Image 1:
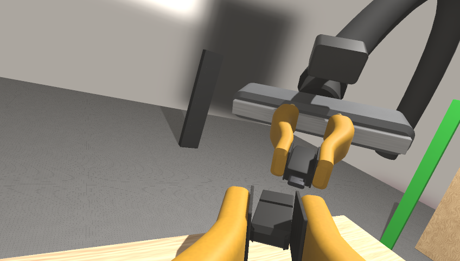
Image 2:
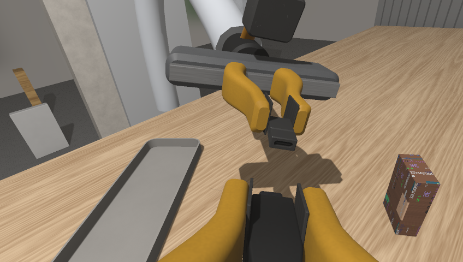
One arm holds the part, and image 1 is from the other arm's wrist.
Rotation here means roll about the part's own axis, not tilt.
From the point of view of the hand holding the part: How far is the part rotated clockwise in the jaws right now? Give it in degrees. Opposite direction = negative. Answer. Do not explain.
0.0
